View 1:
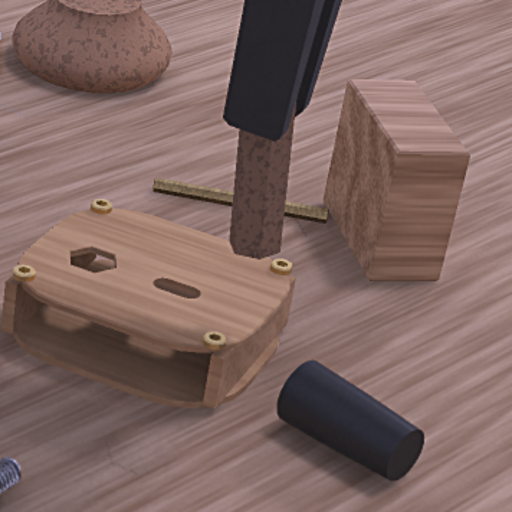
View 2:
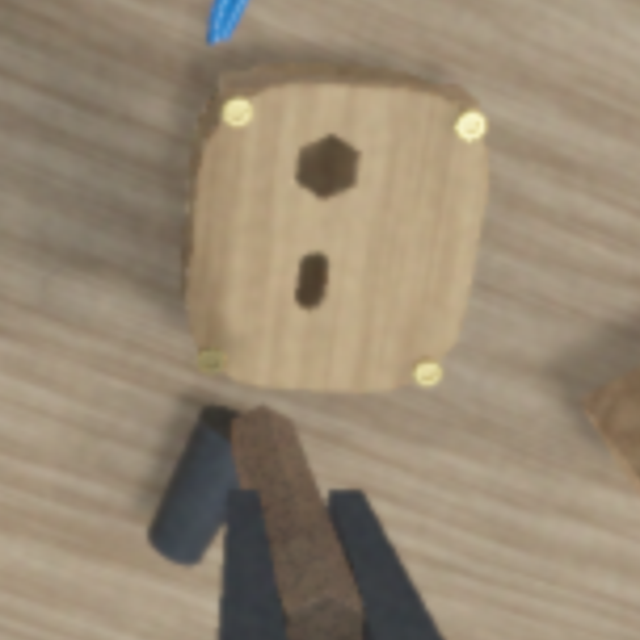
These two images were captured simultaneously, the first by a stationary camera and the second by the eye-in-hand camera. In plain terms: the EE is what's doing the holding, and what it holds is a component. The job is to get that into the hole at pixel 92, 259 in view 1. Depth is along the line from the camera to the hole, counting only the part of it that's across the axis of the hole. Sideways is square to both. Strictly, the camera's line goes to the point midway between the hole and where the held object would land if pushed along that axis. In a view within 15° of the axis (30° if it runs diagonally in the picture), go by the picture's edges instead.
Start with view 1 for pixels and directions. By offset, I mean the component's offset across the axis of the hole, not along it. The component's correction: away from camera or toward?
Away from the camera.
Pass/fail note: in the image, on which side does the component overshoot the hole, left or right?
Right
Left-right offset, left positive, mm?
-35.0 mm
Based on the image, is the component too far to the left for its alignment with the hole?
No
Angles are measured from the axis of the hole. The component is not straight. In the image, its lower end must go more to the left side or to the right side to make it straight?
left
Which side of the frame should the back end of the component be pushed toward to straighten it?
Right
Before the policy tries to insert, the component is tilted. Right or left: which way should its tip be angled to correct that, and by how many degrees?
Left, 4.3 degrees
